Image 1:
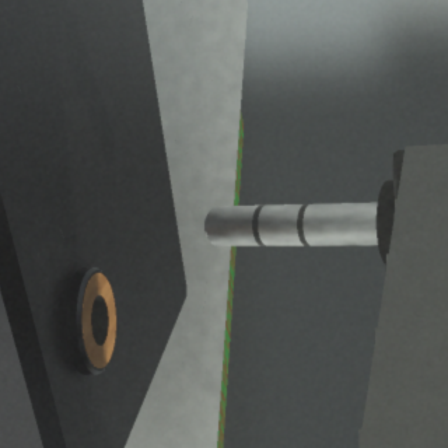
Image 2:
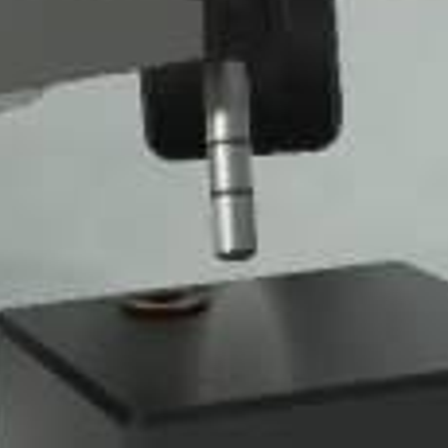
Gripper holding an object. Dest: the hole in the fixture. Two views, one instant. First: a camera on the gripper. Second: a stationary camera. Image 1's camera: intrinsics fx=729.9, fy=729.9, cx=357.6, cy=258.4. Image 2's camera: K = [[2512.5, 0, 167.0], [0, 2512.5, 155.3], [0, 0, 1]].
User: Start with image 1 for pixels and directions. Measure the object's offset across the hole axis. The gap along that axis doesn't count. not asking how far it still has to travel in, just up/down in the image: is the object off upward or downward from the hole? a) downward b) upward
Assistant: b
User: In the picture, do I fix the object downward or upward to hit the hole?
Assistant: Fix it downward in the picture.
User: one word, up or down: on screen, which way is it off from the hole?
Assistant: up
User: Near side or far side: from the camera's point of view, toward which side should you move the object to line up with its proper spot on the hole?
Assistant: Near side
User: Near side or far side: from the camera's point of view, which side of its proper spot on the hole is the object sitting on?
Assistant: Far side
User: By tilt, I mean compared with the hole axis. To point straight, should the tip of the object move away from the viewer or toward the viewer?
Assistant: toward
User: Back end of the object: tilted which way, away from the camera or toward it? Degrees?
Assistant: Toward the camera, 20°
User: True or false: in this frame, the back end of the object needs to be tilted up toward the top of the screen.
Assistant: True
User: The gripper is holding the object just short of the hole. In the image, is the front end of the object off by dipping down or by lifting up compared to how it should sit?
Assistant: up
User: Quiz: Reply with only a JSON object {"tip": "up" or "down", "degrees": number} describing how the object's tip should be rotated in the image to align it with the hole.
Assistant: {"tip": "down", "degrees": 3}
